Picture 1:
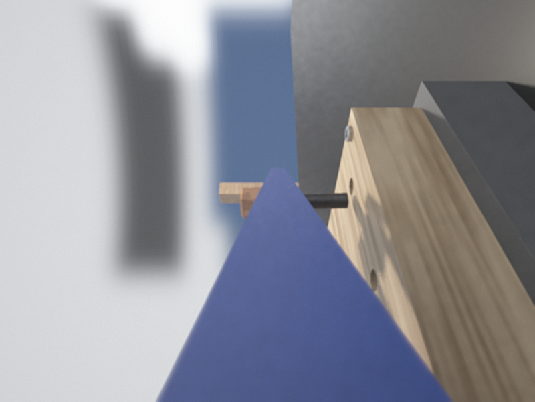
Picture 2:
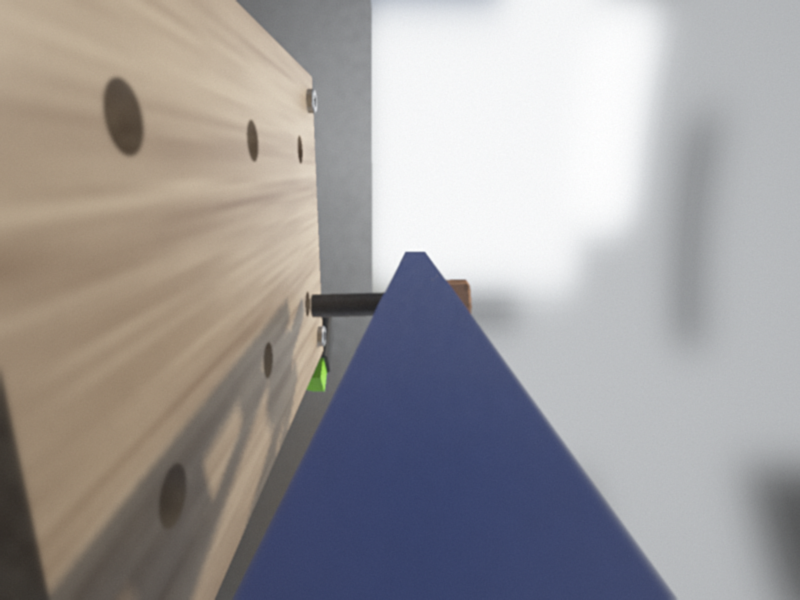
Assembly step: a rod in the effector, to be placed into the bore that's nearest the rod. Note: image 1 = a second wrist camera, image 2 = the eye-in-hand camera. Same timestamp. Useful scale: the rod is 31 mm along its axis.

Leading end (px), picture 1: [346, 200]
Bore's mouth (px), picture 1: [351, 186]
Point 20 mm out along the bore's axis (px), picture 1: [284, 186]
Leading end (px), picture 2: [312, 306]
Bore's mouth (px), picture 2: [307, 304]
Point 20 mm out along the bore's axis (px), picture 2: [404, 304]
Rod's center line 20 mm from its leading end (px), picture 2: [414, 303]
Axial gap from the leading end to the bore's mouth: 1.9 mm
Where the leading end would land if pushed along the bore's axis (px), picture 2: [302, 306]
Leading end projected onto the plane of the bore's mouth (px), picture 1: [353, 200]

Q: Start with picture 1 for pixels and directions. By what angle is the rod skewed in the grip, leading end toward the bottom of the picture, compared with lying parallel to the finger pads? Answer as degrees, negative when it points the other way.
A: -2

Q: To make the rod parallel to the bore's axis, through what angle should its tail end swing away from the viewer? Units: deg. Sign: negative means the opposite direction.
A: -1

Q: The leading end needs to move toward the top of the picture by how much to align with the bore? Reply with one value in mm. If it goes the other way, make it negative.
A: 4.2

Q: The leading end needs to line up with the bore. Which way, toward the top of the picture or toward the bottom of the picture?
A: Up

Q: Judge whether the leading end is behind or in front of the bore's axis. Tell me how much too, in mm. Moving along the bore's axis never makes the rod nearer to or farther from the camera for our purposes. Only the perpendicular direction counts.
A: 2.9 mm in front

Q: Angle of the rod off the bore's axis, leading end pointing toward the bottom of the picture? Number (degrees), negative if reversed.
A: -1
